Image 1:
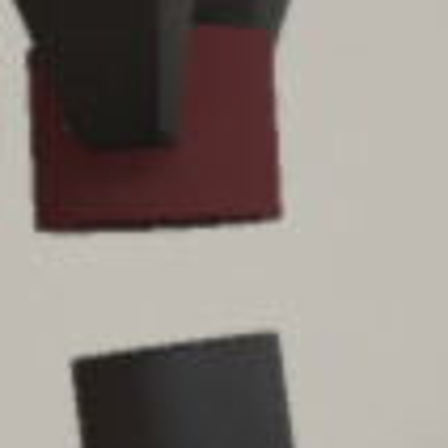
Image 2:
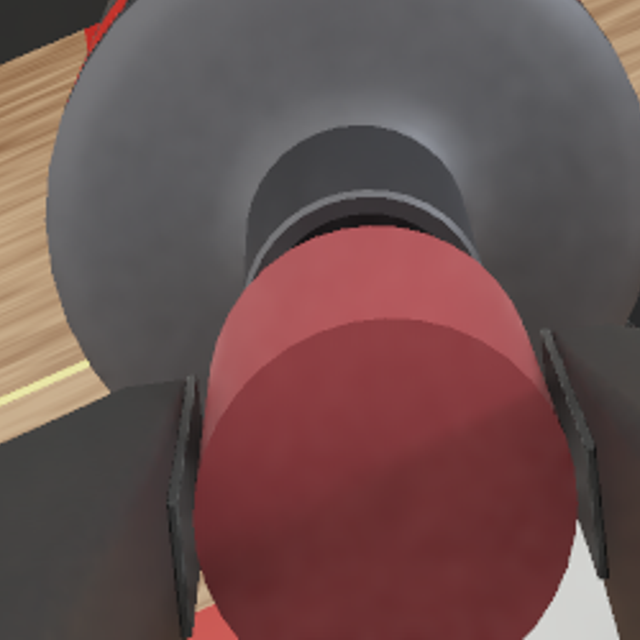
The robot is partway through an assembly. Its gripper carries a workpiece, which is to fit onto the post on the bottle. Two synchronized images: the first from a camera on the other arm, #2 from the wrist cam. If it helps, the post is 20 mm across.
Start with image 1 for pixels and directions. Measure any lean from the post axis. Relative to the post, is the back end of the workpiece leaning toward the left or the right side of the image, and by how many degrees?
Toward the right side, 5 degrees
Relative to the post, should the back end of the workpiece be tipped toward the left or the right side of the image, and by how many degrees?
Toward the left side, 5 degrees
